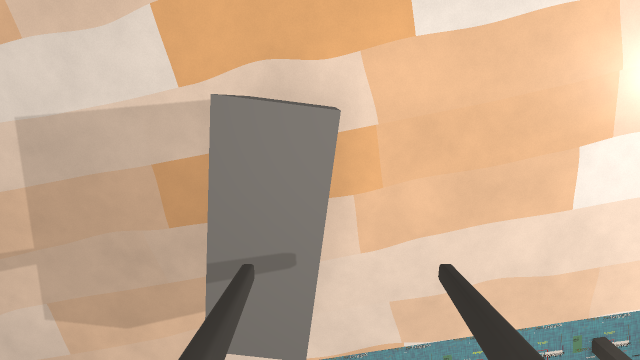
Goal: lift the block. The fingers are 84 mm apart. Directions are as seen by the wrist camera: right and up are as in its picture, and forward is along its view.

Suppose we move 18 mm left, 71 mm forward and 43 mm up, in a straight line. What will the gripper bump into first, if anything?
The block

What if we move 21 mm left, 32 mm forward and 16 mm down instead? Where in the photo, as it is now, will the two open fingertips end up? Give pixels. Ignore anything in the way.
(230, 281) and (378, 281)

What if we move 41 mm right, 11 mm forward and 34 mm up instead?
(342, 195) and (513, 194)

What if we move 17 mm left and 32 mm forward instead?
(237, 253) and (385, 253)

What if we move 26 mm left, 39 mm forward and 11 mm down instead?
(225, 268) and (367, 268)

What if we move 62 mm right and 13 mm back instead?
(398, 281) and (604, 281)

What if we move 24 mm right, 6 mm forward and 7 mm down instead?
(306, 281) and (483, 281)

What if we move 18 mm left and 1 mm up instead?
(215, 269) and (399, 269)
